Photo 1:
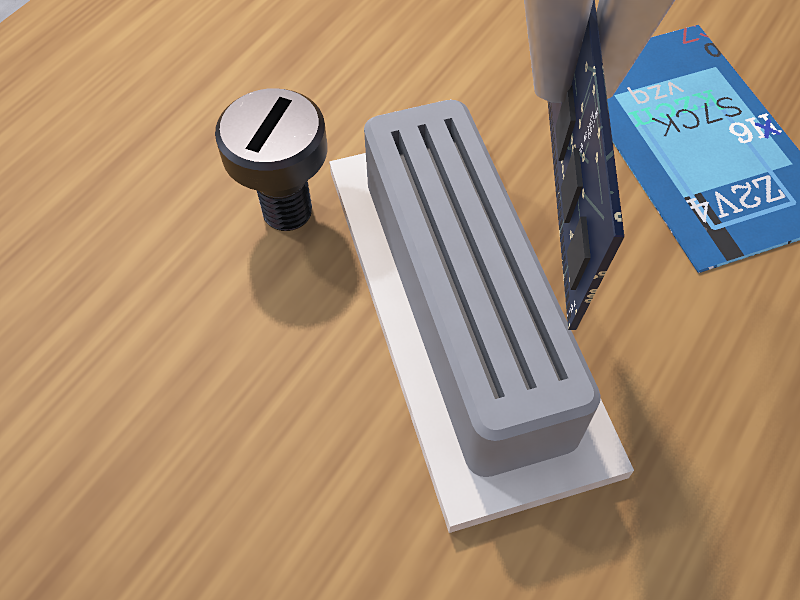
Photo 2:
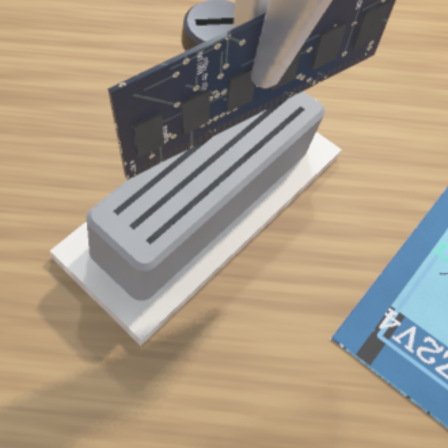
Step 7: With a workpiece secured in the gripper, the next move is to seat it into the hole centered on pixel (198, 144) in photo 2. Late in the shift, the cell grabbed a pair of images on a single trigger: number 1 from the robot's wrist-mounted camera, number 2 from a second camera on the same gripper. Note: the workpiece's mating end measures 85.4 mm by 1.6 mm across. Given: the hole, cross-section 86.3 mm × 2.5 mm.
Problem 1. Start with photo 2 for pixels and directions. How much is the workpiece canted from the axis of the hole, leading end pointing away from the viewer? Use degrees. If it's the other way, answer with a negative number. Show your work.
If it were straight, the workpiece would be seen about 42° from end-on
It's seen about 37° from end-on
Its top leans 42 - 37 = 5° toward the viewer, so its leading end points away from the viewer
Answer: 5
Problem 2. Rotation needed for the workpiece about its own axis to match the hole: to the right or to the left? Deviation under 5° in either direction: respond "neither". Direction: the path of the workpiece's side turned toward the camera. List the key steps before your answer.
Across its leading end, its midline runs from (132, 175) to (367, 56)
Matched to the hole, that would run from (157, 203) to (338, 34)
So it's rolled about 17° to the left
Answer: Right
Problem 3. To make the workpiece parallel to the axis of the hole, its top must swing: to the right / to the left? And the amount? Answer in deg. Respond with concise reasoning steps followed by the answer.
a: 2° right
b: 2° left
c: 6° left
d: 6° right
Leading end at (253, 114)
10 mm back along its center line: (257, 92)
If it were straight, that would be at (260, 90)
The difference has a component of 3.5 px to the left
At about 3.62 px/mm, that's 3.5 / 3.62 = 1.0 mm
Its top leans asin(1.0 / 10) = 6° that way, so its leading end points to the right
Answer: d
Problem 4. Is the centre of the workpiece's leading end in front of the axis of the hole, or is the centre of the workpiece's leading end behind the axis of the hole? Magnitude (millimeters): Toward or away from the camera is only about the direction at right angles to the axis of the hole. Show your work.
Photo 2: leading end at (253, 114), hole at (198, 144)
Photo 1: leading end at (555, 144), hole at (442, 250)
Let g be the gap along the axis, d the offset away from photo 2's camera, and s the offset to the right in photo 2
s ≈ 15.0 mm
In photo 2 it looks 11.7 mm out along the axis: 0.62 g + 0.78 d - 0.04 s = 11.7
In photo 1 it looks 22.6 mm across the axis (right is positive): -0.78 d + 0.62 s = 22.6
Solving: g = 41.3 mm, d = -17.1 mm
Answer: In front, 17.1 mm
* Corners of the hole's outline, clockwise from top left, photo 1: (391, 134), (400, 133), (503, 391), (493, 394)
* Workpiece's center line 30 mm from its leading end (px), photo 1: (582, 48)
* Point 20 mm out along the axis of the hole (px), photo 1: (445, 203)
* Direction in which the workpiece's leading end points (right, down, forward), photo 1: [0.01, 0.40, 0.92]
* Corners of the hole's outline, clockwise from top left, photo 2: (115, 209), (266, 85), (271, 88), (120, 213)
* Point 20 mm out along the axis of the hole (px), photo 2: (205, 108)
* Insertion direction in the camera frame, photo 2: [-0.02, 0.51, 0.86]
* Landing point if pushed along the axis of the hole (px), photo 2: (230, 190)
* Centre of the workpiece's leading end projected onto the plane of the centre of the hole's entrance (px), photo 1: (530, 252)
